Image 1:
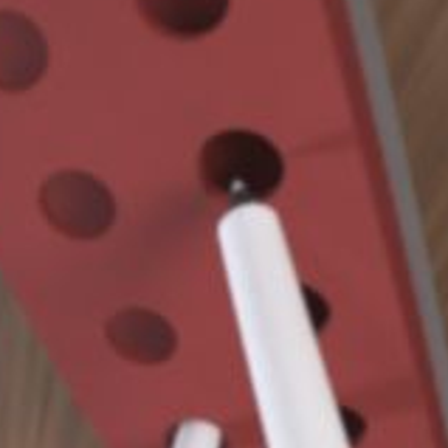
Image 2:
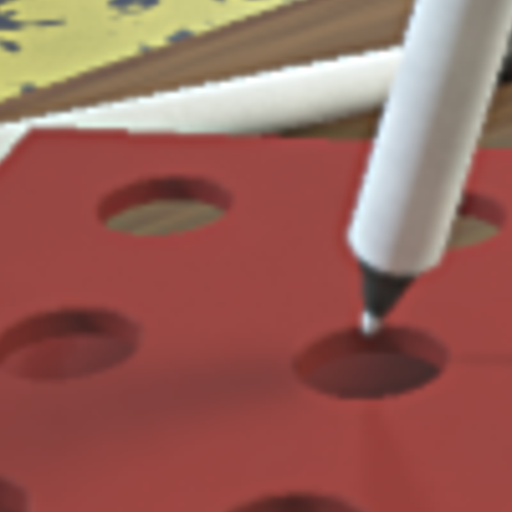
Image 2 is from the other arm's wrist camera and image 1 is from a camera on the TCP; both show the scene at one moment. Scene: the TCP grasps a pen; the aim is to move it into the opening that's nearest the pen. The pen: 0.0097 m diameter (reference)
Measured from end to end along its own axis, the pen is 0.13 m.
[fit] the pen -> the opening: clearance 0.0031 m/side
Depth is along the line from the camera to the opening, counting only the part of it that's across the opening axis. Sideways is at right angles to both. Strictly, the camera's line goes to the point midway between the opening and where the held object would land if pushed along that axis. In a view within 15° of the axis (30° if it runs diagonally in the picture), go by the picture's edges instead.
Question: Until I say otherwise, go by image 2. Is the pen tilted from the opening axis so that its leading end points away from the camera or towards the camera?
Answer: Away
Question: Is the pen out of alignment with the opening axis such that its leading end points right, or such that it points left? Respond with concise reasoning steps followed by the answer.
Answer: Leading end at (369, 331)
30 mm back along its center line: (433, 116)
If it were straight, that would be at (360, 71)
The difference has a component of 70.5 px right
At about 9.88 px/mm, that's 70.5 / 9.88 = 7.1 mm
Its rear end leans asin(7.1 / 30) = 14° that way, so its leading end points left
Answer: Left
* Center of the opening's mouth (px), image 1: (240, 169)
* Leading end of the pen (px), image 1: (237, 183)
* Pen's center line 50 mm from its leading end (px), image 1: (295, 397)
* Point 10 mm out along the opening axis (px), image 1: (228, 197)
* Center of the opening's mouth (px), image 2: (372, 359)
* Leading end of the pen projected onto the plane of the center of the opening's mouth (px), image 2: (370, 362)
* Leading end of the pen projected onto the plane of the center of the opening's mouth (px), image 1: (241, 173)
